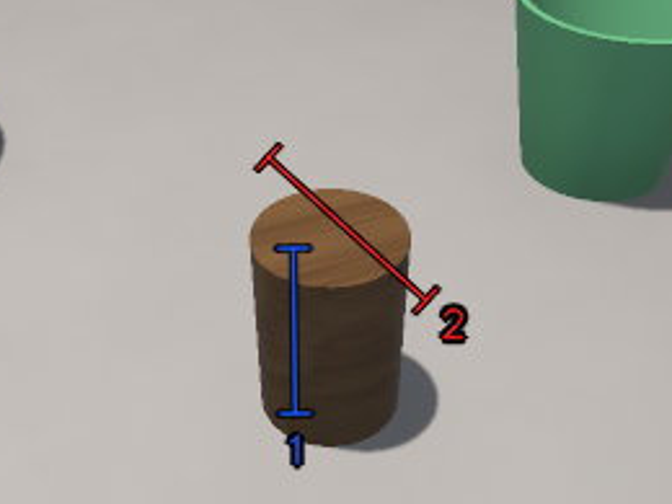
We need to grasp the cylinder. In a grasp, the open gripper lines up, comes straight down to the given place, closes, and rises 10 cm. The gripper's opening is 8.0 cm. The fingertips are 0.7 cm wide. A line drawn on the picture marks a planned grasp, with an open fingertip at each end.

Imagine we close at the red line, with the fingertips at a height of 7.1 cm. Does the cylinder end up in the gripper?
No.
